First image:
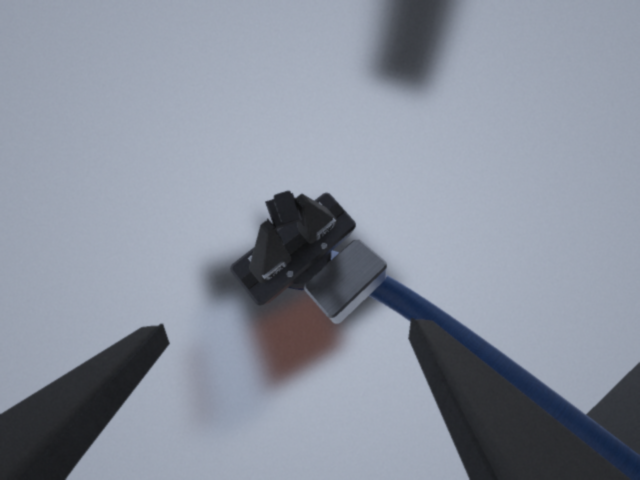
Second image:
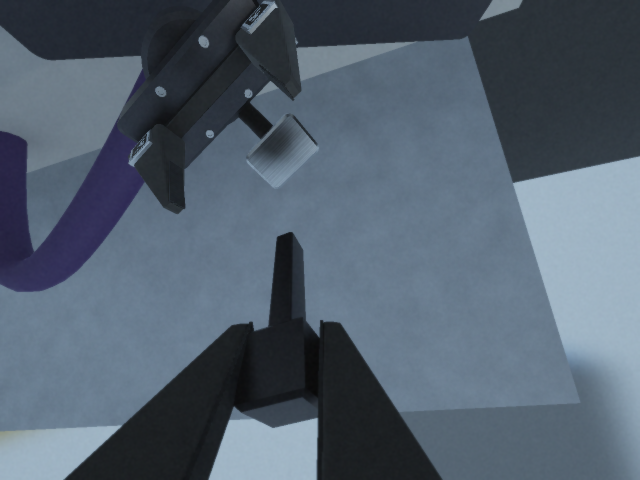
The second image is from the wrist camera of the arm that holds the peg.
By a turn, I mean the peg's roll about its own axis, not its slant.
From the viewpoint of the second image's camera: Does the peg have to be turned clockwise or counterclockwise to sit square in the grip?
Clockwise

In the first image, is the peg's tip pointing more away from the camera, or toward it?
Toward

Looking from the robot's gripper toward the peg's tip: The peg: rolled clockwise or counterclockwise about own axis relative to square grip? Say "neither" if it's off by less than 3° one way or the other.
Counterclockwise

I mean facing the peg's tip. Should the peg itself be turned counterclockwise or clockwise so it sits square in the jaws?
Counterclockwise

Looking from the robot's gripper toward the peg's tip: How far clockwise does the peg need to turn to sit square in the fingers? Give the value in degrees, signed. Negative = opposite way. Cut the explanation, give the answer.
19
